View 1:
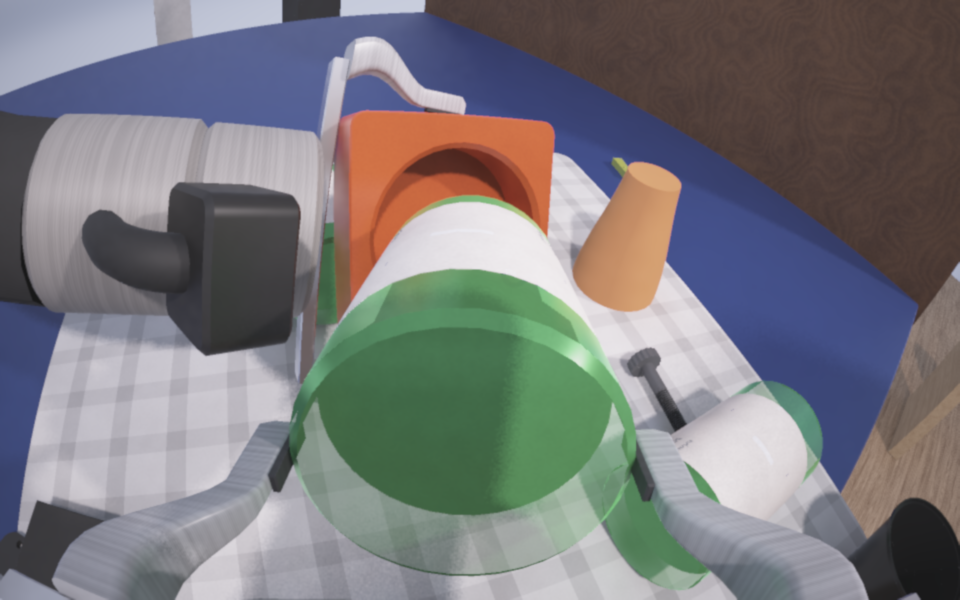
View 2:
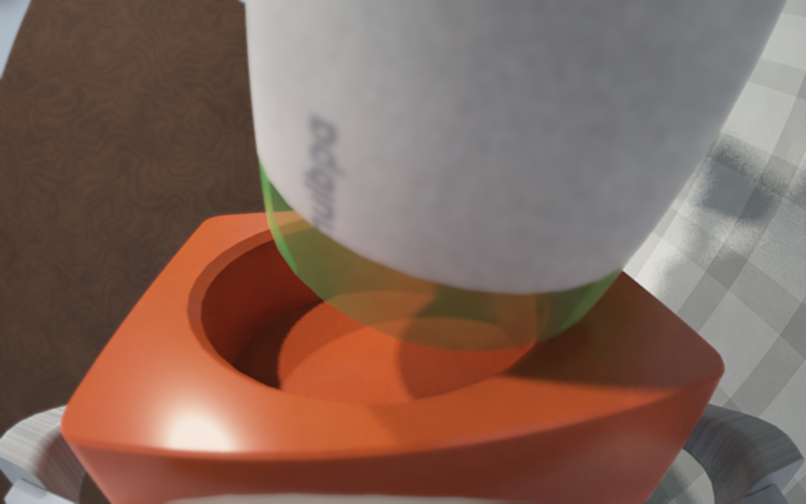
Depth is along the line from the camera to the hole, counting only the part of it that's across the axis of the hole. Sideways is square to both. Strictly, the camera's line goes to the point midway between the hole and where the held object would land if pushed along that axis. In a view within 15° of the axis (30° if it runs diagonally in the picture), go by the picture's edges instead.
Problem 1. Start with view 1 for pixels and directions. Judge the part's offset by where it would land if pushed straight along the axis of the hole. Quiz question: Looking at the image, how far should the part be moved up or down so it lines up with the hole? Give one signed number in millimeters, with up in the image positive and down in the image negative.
+12 mm
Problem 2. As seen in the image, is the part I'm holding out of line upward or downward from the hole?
downward
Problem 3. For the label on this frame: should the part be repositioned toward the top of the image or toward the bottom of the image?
Top
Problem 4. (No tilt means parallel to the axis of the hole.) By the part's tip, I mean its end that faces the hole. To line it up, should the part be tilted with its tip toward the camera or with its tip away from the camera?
Tilt it 22° with its tip toward the camera.
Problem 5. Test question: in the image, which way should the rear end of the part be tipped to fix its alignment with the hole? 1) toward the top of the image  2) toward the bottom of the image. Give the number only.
1
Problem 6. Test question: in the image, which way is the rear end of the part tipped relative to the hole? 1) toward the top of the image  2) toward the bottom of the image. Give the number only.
2
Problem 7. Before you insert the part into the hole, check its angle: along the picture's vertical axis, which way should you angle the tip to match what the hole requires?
Down
